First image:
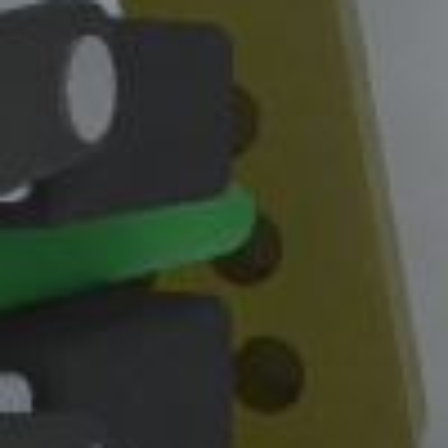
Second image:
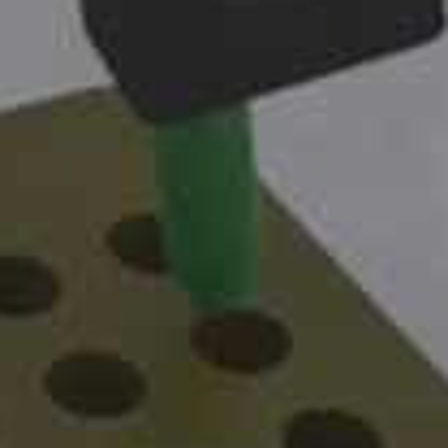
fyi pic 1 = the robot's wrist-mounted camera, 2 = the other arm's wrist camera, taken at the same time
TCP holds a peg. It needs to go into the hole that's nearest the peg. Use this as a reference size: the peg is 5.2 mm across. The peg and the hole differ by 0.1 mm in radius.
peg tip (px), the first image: (234, 212)
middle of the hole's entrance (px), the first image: (244, 247)
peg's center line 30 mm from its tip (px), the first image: (18, 254)
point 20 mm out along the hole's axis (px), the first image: (183, 281)
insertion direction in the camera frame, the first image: [0.16, 0.00, 0.99]
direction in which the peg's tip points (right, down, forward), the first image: [0.35, 0.00, 0.94]
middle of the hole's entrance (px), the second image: (240, 340)
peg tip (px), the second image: (217, 291)
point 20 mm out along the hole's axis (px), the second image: (289, 21)
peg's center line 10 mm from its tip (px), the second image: (203, 145)
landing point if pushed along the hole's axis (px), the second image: (215, 312)
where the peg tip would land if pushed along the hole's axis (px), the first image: (237, 210)
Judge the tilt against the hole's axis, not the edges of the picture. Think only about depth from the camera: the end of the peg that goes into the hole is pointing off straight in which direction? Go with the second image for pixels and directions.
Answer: Away from the camera
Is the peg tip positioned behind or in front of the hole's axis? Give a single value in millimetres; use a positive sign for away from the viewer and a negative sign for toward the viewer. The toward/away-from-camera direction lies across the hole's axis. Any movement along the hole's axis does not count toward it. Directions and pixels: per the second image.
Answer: 2.0
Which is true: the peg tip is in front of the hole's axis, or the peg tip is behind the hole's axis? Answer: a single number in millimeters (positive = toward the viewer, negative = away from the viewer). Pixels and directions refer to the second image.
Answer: -2.0
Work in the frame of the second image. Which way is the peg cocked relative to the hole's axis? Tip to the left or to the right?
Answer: right
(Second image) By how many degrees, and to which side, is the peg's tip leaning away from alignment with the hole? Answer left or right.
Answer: 10 degrees, right
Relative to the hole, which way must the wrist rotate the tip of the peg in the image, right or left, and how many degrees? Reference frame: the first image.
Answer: Left, 12 degrees
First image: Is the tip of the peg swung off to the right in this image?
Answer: Yes.
